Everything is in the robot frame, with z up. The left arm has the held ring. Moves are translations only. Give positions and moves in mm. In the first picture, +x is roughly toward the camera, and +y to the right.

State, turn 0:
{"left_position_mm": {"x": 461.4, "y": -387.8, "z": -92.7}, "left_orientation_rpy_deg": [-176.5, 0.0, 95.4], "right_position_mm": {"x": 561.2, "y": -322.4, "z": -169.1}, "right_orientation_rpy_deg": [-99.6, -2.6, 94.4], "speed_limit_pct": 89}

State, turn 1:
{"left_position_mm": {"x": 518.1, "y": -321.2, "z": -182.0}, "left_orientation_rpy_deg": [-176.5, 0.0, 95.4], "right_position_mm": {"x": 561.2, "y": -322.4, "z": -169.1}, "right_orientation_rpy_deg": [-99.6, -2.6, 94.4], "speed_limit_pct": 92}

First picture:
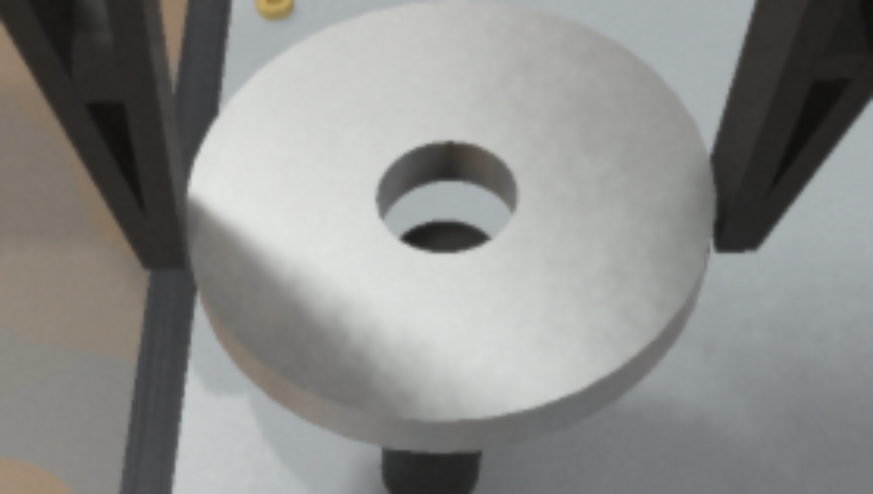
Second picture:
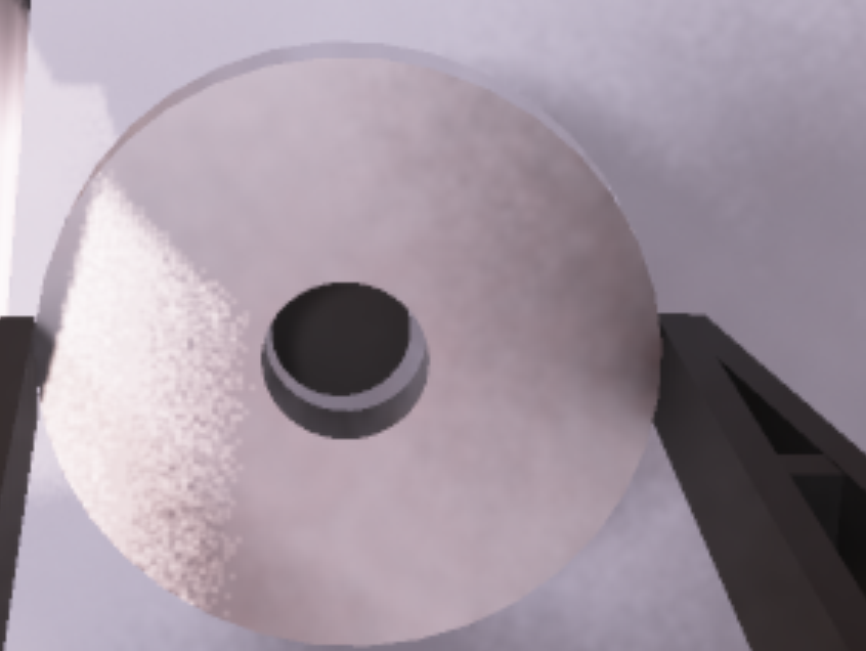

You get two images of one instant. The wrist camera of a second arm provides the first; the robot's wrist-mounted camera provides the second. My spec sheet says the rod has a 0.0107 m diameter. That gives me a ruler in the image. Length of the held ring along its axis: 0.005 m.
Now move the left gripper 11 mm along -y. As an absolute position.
{"x": 518.1, "y": -332.2, "z": -182.0}
